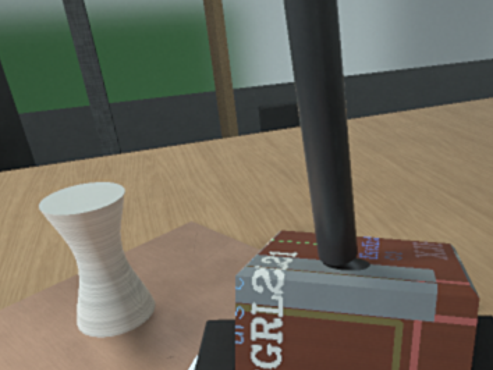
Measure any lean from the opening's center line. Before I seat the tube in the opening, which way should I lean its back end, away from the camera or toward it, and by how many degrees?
Away from the camera, by 19.5 degrees.
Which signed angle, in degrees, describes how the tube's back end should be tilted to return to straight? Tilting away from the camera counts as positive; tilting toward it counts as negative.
+19.5°
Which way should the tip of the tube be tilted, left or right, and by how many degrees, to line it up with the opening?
Left, 7.4 degrees
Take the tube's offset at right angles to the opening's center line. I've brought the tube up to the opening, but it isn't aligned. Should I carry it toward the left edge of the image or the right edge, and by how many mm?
The right edge, 2 mm
